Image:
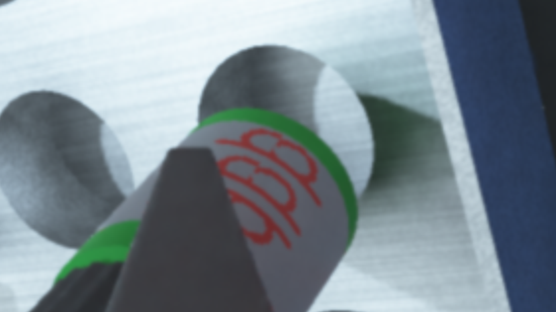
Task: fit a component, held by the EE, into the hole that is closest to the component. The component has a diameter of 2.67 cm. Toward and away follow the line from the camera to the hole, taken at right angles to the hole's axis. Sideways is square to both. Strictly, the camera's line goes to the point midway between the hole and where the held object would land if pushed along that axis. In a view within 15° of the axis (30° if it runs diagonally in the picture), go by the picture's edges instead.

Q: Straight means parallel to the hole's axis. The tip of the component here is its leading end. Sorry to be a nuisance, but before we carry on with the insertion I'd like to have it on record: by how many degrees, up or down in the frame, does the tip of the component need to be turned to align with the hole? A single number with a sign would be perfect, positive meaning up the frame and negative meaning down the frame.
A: -6°

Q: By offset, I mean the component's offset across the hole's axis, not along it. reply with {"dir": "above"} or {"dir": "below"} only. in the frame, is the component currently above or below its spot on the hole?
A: {"dir": "below"}

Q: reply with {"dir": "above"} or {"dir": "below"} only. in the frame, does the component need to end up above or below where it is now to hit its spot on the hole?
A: {"dir": "above"}
